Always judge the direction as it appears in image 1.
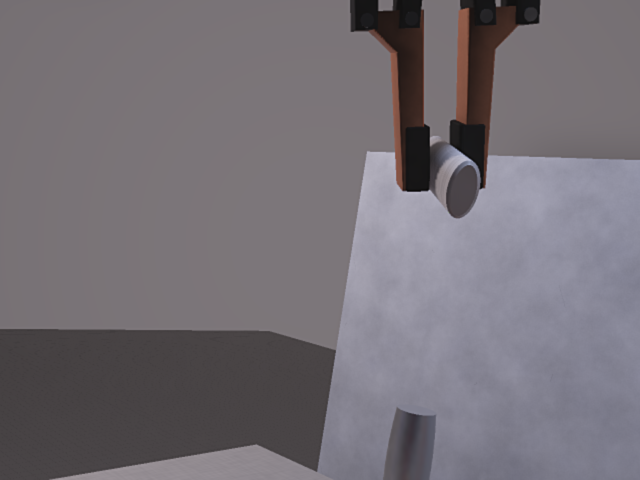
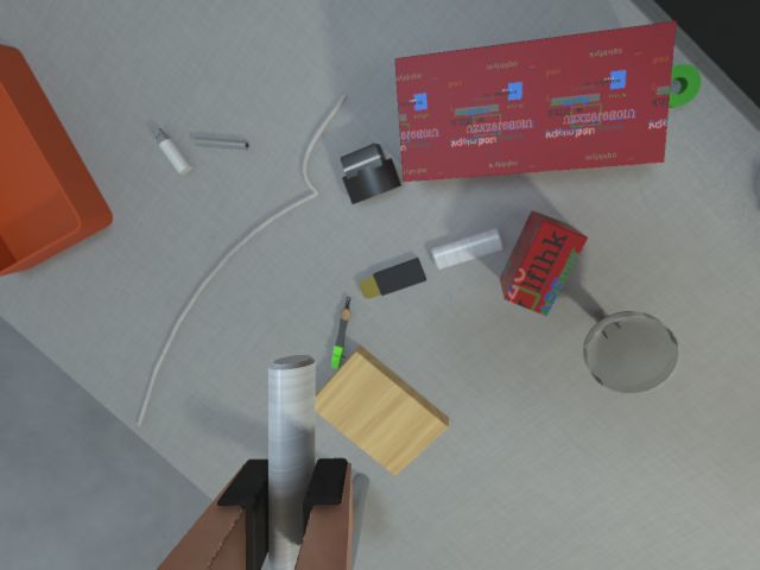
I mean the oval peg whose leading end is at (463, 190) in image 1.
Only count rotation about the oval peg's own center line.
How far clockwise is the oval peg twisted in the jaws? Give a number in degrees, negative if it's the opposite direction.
12
